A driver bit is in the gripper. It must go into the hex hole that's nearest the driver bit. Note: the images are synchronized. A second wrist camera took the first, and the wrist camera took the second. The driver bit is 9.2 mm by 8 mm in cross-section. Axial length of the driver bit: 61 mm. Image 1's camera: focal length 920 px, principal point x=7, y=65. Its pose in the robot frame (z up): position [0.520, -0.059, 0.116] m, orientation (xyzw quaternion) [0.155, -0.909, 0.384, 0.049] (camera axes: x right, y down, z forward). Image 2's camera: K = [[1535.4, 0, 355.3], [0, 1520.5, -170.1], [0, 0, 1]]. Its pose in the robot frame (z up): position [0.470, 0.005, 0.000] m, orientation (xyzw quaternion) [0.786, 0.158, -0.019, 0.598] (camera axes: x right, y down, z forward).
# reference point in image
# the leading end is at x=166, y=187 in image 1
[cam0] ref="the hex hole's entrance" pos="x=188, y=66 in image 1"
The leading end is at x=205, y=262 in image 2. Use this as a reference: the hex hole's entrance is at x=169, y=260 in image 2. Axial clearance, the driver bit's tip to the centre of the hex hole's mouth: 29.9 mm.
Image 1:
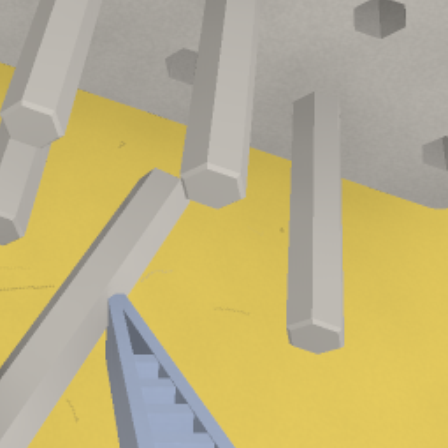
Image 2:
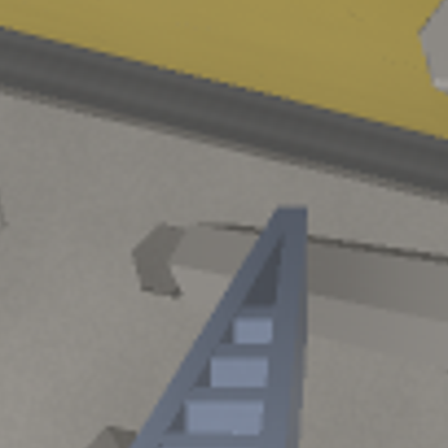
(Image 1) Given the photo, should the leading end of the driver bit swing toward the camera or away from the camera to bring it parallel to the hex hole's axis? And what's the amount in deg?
toward, 4°

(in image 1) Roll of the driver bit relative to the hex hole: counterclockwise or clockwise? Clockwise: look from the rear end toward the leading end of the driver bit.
counterclockwise

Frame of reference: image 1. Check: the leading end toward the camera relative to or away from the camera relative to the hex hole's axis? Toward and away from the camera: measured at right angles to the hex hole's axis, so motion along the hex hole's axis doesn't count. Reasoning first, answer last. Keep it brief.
Leading end at x=166, y=187, hex hole at x=188, y=66
Gap along the axis ≈ 29.9 mm
Pushed straight in, it lands at x=185, y=69
Its miss has a component of 3.0 px away from the camera
Scale that way ≈ 3.94 px/mm
Offset = 3.0 / 3.94 = 0.8 mm
=> away

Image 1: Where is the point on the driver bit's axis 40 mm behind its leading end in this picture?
x=41, y=365

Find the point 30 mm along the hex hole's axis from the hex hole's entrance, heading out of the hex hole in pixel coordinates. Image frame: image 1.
x=169, y=185

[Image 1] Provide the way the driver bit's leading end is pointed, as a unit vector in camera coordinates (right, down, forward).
[0.54, -0.53, 0.65]

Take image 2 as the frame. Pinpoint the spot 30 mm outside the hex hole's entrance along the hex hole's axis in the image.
x=201, y=269

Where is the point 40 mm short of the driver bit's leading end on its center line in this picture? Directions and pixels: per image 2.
x=420, y=305

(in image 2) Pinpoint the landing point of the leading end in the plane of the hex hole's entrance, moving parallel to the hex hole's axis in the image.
x=173, y=254
